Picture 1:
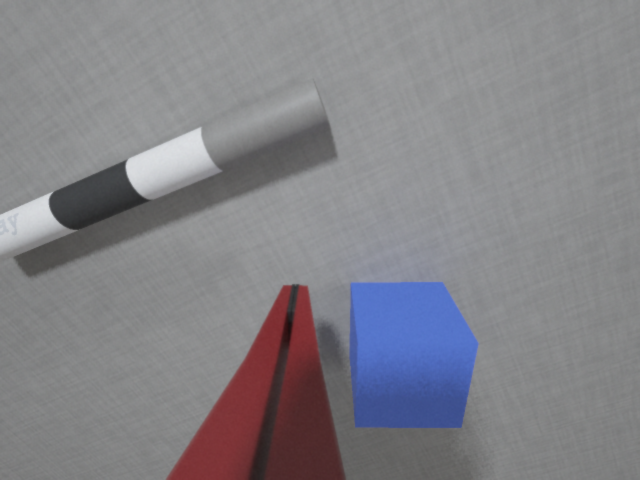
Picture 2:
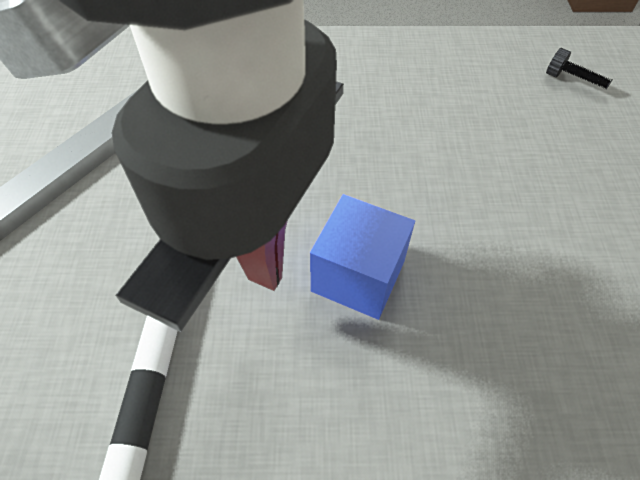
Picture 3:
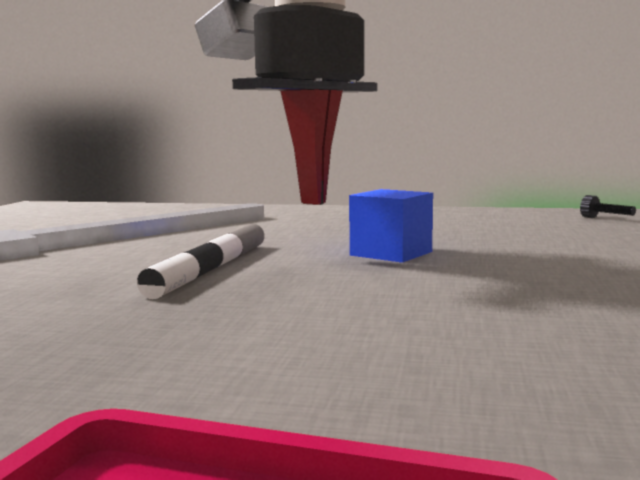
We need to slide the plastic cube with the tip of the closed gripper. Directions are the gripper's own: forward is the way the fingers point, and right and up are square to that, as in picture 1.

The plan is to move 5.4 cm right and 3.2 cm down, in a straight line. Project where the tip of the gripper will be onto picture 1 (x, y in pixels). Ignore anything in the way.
(450, 378)

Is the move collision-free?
No
